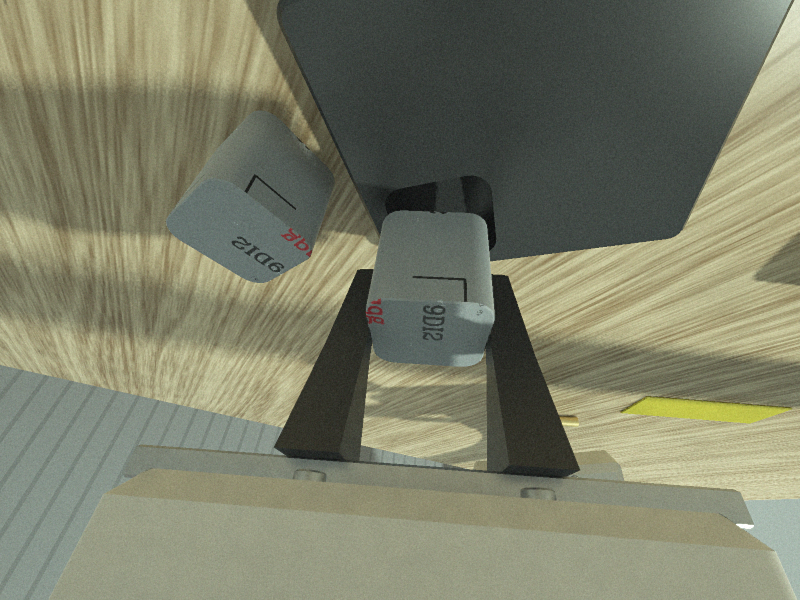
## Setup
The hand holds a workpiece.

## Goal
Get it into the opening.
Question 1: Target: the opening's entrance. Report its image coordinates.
(442, 225)
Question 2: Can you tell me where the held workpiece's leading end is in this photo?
(433, 250)
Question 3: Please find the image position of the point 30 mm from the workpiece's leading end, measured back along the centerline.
(428, 332)
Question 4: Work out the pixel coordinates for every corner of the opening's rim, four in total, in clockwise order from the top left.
(378, 192), (489, 171), (497, 252), (408, 264)
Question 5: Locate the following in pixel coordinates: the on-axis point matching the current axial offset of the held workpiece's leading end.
(442, 238)
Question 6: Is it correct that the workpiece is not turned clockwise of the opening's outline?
No
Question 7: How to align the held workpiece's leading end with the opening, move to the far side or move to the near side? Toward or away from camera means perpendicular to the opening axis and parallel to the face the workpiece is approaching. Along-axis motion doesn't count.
near side
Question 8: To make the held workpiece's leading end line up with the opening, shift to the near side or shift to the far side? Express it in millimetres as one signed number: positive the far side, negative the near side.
-5.3
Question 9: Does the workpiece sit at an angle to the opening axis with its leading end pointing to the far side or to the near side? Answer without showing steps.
far side
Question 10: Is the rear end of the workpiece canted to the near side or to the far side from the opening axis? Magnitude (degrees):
near side, 2°
